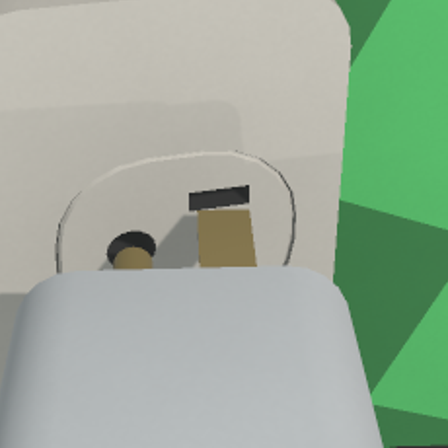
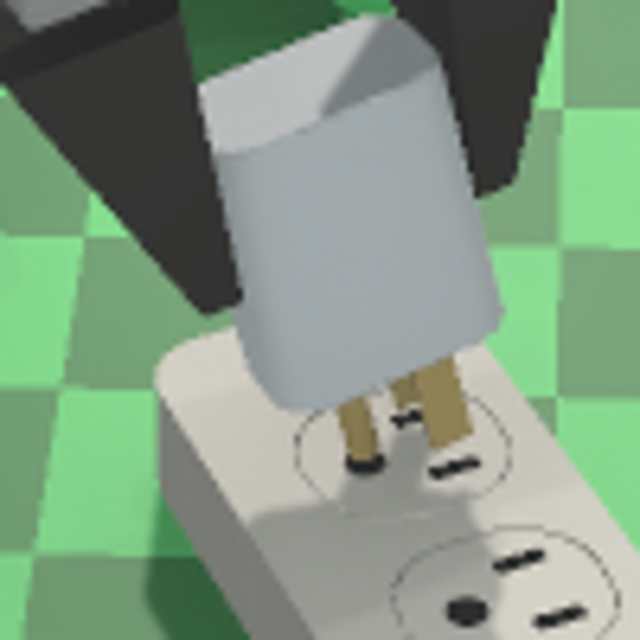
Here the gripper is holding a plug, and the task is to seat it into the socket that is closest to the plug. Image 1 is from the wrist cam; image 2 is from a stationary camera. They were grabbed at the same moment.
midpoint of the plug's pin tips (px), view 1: x=181, y=260
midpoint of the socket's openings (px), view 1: x=178, y=243
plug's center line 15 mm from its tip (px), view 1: x=183, y=345
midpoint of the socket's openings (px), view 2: x=403, y=451
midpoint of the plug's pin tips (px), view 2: x=402, y=436
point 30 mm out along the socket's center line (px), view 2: x=403, y=284
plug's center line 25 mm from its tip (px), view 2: x=363, y=293
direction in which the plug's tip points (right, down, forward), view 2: [0.19, 0.86, 0.48]
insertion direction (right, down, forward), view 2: [-0.04, 0.84, 0.54]
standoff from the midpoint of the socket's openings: 2.8 mm
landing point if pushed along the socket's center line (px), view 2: x=402, y=451
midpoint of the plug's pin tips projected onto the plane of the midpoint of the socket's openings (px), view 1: x=177, y=243
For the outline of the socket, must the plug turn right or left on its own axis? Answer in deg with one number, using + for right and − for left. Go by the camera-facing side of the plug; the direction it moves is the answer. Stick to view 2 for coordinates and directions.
0
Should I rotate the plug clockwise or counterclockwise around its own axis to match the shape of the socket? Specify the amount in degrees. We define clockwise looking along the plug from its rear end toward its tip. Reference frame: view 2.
0 degrees
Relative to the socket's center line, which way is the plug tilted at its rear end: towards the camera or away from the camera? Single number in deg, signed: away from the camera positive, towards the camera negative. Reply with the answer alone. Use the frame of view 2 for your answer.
4
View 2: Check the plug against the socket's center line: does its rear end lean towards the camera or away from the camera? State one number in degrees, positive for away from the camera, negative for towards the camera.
4
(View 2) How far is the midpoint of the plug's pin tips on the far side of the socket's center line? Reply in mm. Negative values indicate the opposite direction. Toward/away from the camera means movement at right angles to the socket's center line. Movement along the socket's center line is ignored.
0.0
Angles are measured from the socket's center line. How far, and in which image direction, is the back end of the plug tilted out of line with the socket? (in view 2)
13° to the left
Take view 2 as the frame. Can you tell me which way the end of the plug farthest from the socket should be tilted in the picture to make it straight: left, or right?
Right
